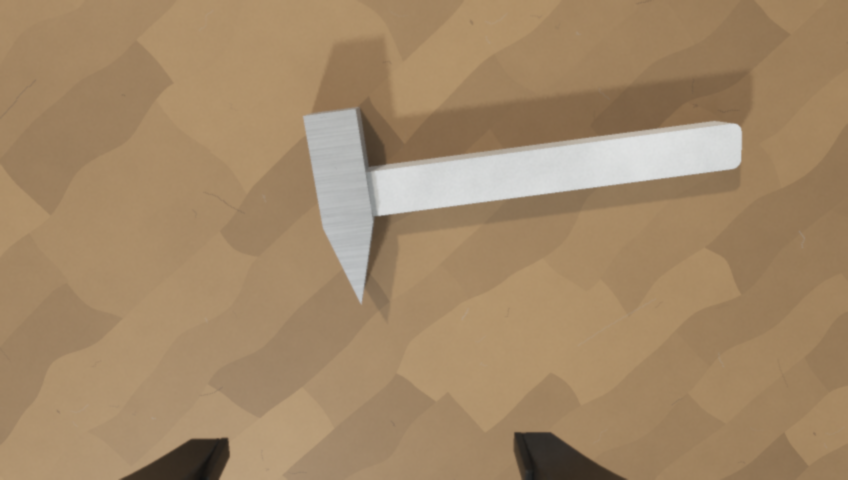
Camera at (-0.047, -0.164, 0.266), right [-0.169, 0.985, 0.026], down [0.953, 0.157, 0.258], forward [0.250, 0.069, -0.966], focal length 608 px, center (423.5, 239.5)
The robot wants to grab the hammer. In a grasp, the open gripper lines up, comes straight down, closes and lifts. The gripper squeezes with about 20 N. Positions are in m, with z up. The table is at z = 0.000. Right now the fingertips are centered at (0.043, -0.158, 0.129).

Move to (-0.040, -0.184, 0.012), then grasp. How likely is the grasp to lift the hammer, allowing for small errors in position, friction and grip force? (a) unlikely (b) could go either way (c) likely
a
